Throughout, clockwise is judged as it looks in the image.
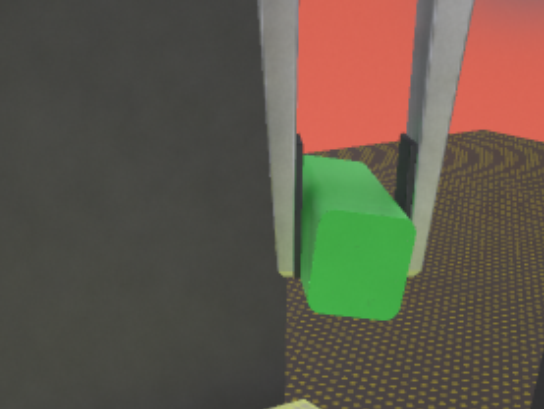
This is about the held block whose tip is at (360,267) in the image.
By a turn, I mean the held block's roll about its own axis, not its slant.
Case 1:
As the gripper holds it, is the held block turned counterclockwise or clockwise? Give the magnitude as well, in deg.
Clockwise, 7 degrees
